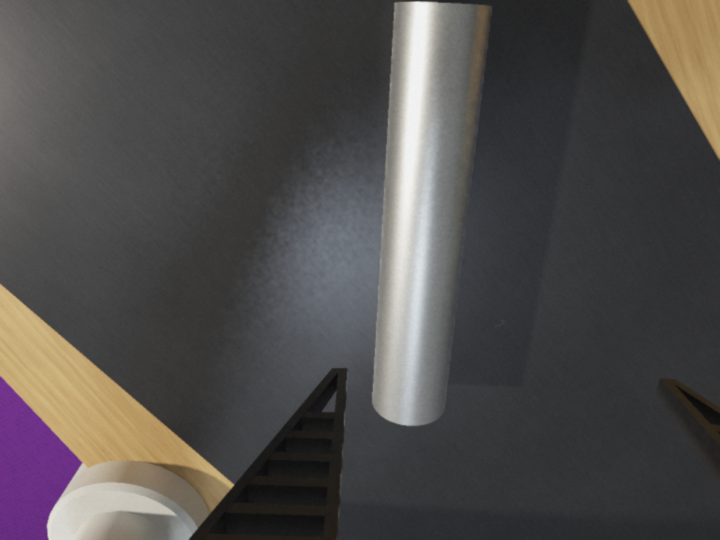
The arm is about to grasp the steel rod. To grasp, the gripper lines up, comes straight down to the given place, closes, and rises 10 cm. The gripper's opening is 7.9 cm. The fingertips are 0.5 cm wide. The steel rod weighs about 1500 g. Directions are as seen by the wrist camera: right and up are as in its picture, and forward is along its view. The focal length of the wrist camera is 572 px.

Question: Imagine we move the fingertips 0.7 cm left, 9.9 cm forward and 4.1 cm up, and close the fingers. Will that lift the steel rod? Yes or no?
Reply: No
